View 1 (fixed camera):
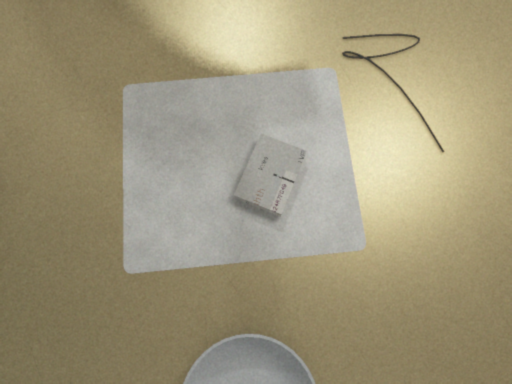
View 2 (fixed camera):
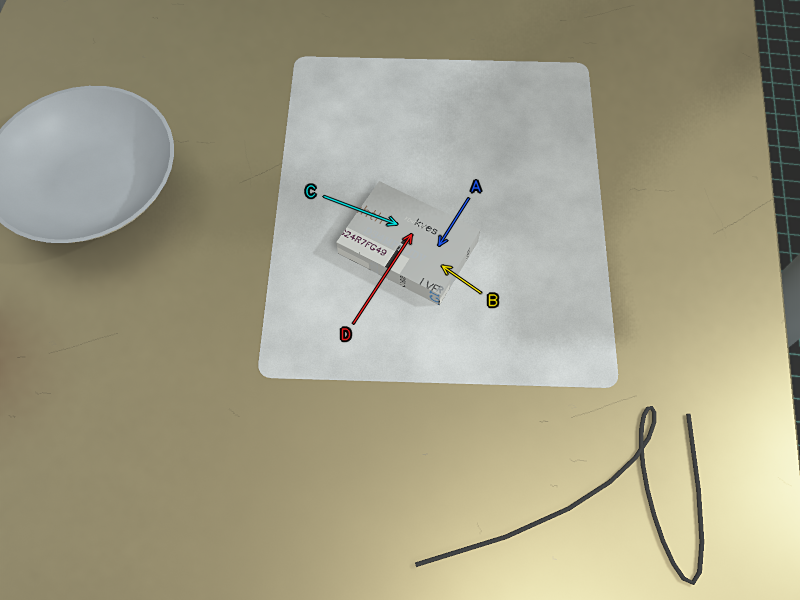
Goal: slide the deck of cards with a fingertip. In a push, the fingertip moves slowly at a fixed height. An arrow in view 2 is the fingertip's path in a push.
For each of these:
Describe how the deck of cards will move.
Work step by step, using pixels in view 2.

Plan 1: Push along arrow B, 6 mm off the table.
Center of mass: (408, 241)
Path: (480, 292) to (442, 266)
Looking along the push, its line passes 1 mm right of the center of mass.
That leaves almost no lever to turn it.
Answer: It slides along with almost no turn.
